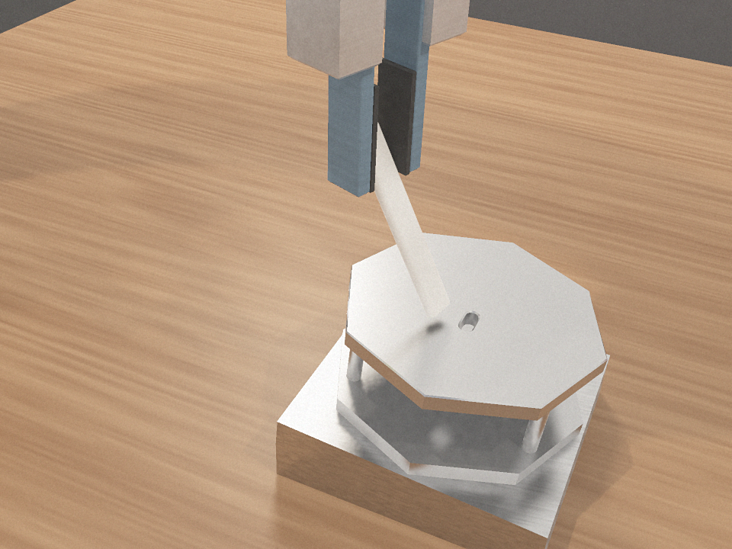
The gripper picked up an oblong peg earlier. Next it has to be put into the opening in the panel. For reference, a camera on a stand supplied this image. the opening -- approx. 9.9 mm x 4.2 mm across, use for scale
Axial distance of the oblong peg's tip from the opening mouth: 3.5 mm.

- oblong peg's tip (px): (438,309)
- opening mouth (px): (469,320)
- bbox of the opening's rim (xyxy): [459, 311, 478, 330]
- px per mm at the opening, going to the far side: 2.0
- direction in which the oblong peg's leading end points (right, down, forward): [0.37, 0.83, 0.42]
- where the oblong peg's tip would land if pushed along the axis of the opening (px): (436,318)
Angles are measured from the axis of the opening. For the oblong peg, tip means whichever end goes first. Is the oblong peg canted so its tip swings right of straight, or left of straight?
Right
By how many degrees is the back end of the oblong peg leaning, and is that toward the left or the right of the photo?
29°, toward the left.
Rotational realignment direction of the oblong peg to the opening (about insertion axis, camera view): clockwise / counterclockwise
counterclockwise
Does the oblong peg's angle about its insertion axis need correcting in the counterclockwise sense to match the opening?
Yes.
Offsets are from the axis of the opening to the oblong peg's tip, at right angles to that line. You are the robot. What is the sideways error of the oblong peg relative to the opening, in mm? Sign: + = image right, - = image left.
-10.0 mm
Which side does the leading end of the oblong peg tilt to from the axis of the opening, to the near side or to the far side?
near side
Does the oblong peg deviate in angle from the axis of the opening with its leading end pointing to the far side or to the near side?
near side
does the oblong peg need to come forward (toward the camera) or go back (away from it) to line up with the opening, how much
back, 2.3 mm
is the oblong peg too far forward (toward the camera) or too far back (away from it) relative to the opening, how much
too far forward, 2.3 mm
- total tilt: 30°
